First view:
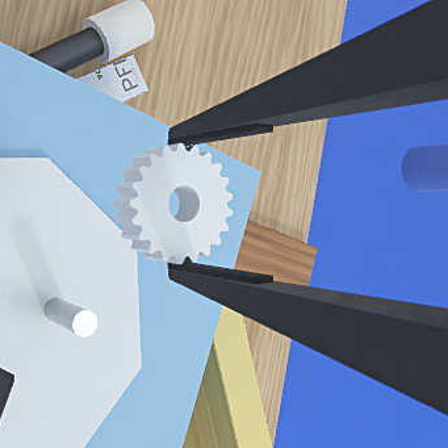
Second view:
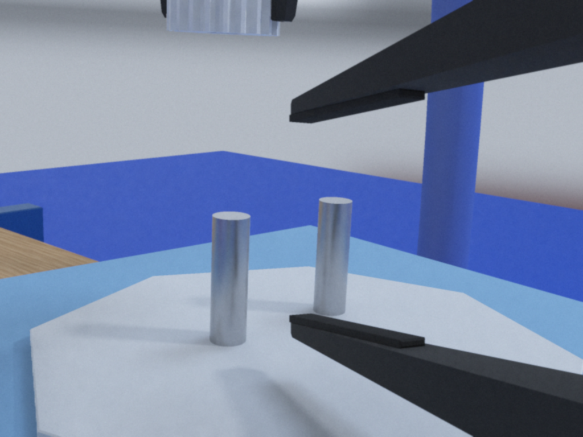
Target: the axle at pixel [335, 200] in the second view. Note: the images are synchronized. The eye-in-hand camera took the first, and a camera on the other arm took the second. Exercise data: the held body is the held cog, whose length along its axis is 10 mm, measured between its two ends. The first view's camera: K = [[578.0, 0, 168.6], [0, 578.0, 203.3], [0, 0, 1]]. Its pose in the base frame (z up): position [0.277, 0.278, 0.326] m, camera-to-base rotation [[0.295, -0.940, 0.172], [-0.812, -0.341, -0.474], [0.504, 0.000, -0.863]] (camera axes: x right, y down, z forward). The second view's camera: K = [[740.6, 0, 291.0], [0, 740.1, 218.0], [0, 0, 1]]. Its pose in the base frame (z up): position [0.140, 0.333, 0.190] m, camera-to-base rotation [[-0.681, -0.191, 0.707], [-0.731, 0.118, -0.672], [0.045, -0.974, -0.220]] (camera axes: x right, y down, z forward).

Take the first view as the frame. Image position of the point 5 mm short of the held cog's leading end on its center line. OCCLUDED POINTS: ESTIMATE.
(174, 203)
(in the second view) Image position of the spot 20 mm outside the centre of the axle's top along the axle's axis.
(340, 120)
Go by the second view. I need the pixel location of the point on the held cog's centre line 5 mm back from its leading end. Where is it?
(223, 13)
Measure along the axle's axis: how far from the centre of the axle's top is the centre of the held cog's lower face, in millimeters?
40 mm
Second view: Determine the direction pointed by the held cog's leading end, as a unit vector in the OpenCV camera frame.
[-0.04, 0.97, 0.22]
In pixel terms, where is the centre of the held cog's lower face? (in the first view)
(164, 203)
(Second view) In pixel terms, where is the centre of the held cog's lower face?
(223, 33)
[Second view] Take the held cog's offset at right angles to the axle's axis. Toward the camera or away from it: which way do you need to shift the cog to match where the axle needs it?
Toward
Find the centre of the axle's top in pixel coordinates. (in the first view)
(85, 323)
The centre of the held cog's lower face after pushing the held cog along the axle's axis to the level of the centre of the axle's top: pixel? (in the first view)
(103, 203)
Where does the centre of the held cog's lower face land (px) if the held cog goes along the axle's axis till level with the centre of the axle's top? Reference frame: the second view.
(220, 179)
